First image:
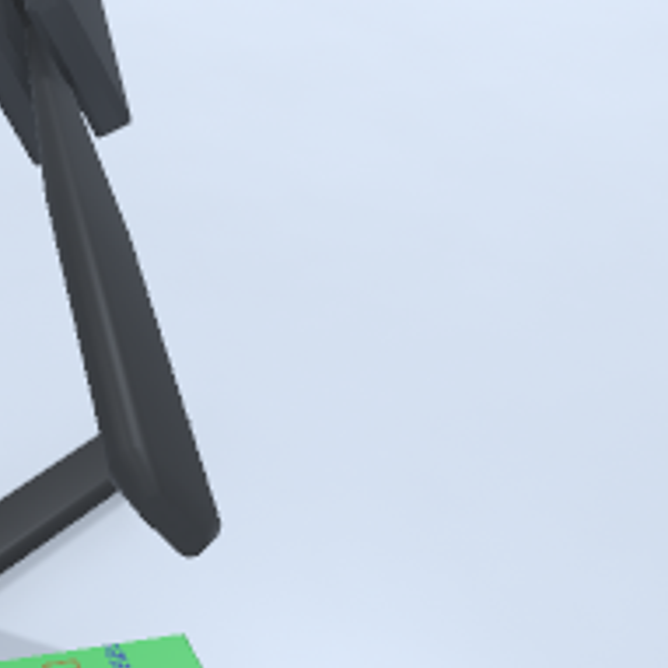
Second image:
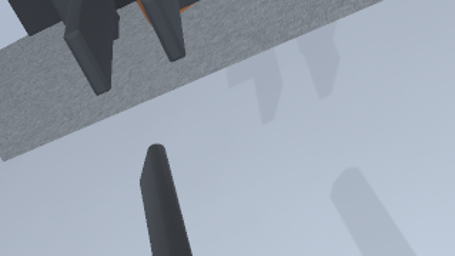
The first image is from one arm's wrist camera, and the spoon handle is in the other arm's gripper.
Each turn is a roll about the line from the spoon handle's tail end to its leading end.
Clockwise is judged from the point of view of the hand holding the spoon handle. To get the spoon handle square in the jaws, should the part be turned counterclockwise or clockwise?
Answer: Counterclockwise
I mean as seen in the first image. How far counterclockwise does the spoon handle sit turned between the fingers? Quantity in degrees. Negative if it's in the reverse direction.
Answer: 15
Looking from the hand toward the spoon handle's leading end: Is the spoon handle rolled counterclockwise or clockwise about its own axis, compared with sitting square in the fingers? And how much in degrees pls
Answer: 15° clockwise
